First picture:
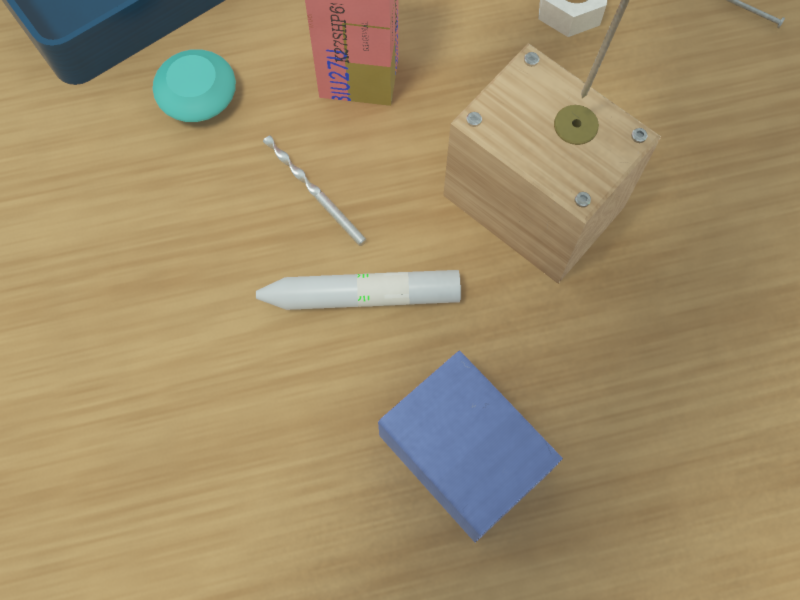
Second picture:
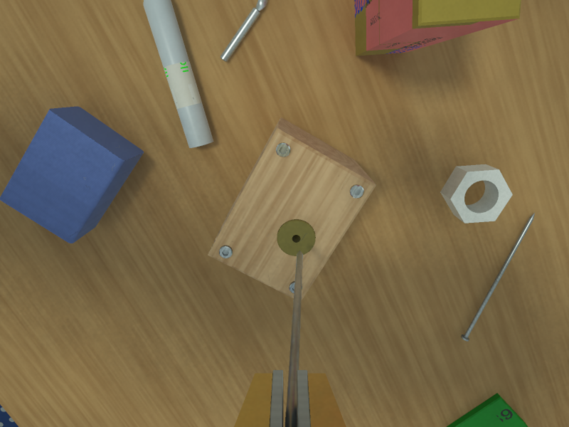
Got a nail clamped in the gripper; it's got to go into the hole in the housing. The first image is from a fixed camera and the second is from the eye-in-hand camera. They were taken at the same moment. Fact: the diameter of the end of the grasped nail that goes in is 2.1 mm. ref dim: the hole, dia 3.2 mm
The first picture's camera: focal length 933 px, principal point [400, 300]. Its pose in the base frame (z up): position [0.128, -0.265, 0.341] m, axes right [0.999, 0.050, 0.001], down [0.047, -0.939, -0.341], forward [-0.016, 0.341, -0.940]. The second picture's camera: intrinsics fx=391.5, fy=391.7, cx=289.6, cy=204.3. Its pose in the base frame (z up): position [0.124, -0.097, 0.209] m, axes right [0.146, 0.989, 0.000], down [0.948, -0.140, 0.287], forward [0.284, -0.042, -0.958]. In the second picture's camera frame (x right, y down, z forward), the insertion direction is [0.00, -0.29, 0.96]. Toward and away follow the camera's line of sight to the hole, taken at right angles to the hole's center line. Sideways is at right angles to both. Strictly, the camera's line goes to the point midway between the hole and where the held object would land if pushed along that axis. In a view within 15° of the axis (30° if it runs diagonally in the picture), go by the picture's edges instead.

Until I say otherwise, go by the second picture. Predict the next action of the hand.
Tilt the nail's tail end 3° to the right and 2° nearer to the camera, pivoting on its leading end. Move the nail 1 mm to the left and 1 mm further from the camera. Then slide it straight in.
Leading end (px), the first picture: [582, 98]
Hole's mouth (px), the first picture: [576, 123]
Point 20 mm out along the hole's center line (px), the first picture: [588, 89]
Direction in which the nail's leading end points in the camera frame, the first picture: [-0.03, 0.29, 0.96]
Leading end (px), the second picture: [300, 250]
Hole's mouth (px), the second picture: [296, 238]
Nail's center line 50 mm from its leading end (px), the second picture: [294, 347]
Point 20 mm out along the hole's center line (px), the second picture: [297, 261]
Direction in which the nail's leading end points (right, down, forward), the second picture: [0.05, -0.33, 0.94]
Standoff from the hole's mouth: 13 mm
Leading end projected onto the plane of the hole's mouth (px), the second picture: [299, 236]
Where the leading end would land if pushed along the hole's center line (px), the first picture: [574, 120]
